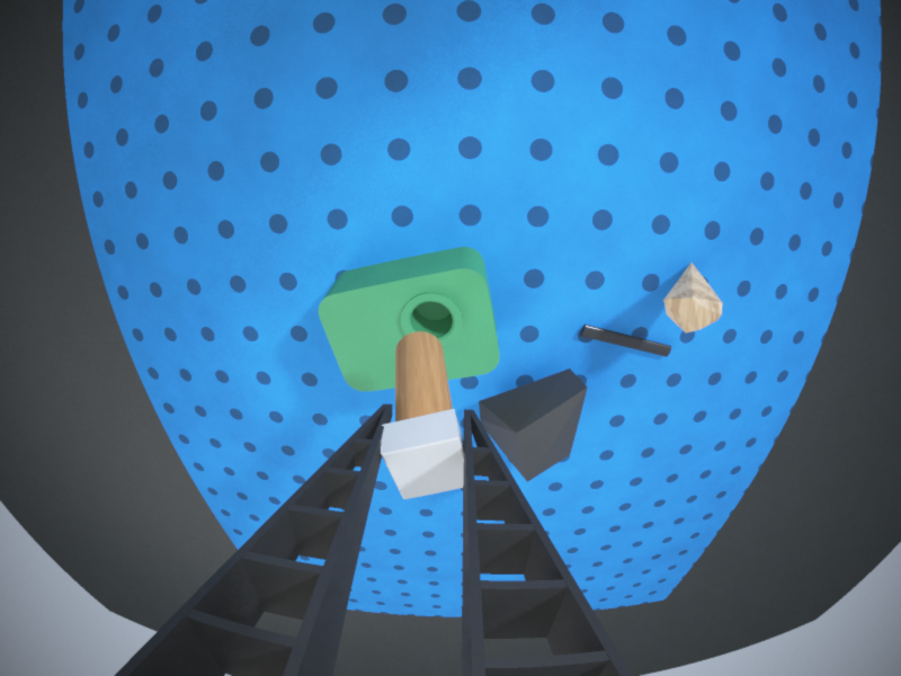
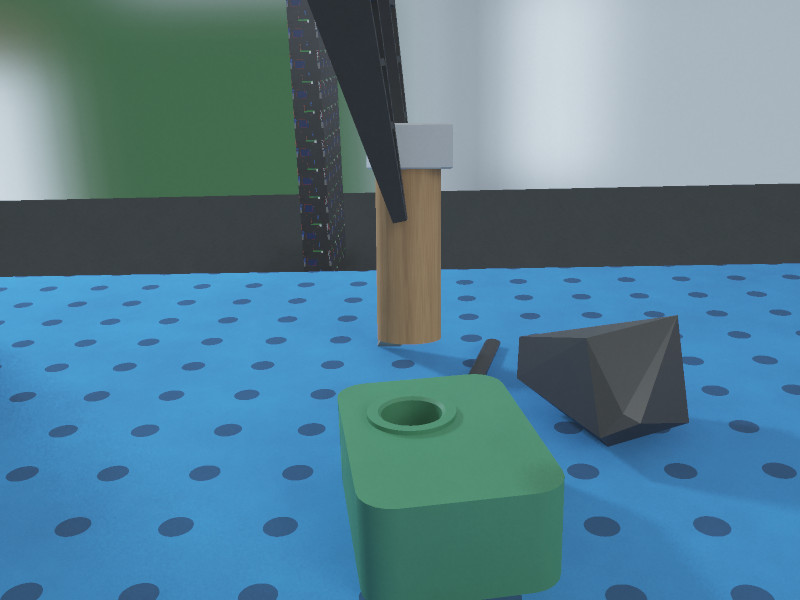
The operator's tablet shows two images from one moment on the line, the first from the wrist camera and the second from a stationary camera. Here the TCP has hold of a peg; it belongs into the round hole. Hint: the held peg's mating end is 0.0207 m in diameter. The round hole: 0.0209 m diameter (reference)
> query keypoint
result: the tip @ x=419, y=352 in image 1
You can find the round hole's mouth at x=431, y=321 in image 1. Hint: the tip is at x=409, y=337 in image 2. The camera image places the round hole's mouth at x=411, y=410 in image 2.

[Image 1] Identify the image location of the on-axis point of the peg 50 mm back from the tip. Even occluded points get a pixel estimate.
x=425, y=432
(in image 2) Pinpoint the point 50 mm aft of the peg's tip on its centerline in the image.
x=408, y=181
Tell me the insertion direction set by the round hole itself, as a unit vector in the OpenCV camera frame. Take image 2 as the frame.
[0.03, 0.95, 0.30]
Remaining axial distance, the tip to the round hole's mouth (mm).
27.6 mm
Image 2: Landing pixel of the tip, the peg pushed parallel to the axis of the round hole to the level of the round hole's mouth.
x=411, y=414
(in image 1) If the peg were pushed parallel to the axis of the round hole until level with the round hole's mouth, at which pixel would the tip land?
x=424, y=321
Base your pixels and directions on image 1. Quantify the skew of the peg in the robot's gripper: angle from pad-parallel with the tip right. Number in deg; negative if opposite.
-8
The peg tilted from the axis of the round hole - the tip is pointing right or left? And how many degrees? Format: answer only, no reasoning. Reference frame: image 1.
Left, 8 degrees
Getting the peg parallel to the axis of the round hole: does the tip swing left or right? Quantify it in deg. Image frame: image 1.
Right, 8 degrees
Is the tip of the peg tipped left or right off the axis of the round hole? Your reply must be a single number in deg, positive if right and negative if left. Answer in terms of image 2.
-1
